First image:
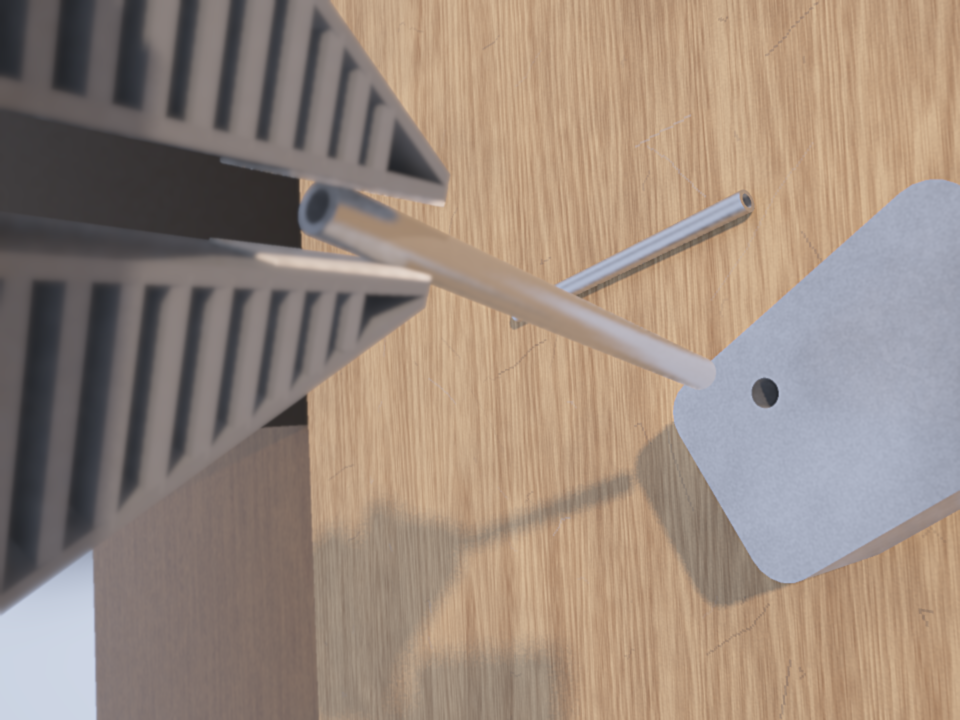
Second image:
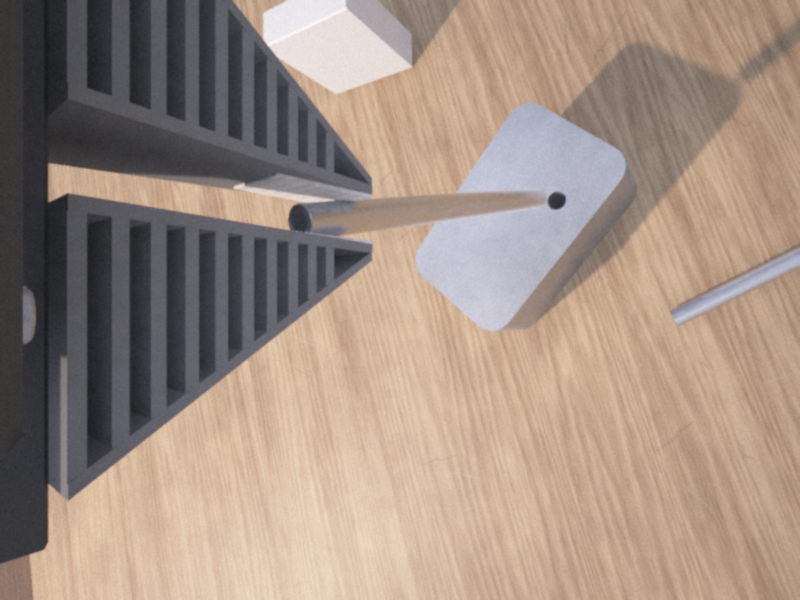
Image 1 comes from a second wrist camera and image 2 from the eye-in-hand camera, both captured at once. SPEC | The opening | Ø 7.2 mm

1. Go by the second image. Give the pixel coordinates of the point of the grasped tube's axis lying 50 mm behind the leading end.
[457, 206]
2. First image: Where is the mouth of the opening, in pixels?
[764, 393]
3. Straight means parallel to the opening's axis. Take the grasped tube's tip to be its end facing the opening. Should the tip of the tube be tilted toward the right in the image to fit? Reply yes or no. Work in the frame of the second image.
no
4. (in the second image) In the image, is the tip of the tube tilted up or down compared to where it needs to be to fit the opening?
up
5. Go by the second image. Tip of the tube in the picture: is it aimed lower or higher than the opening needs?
higher
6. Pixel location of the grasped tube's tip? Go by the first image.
[700, 373]
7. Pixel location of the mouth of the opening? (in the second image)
[556, 200]
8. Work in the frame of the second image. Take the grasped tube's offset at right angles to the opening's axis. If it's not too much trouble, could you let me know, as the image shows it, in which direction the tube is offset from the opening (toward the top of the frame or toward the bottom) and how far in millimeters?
Toward the bottom of the frame, 5.1 mm
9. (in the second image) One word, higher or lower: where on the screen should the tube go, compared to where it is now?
higher
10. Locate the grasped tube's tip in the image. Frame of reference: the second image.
[536, 198]
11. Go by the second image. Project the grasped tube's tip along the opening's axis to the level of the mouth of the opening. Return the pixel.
[556, 213]
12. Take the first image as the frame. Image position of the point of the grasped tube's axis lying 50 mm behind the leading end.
[571, 317]
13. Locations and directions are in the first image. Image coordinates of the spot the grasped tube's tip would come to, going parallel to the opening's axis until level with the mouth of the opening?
[769, 371]
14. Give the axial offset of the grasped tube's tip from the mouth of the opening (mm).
26.4 mm
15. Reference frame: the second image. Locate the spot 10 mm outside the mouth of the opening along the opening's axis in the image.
[549, 194]
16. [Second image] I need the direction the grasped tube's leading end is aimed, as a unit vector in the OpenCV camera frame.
[0.63, -0.20, 0.75]
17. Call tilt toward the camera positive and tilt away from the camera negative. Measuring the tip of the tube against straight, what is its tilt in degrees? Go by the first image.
-12°
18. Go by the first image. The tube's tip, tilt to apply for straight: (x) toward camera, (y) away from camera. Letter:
x
